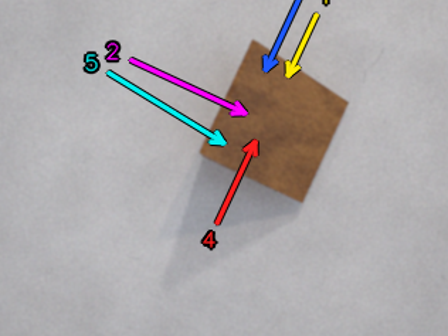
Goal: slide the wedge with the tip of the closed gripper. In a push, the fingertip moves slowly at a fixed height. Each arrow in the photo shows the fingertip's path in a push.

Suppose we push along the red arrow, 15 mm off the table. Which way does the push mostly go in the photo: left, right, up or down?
up

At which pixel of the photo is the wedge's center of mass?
[263, 121]

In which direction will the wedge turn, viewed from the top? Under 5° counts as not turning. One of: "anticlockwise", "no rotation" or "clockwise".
no rotation
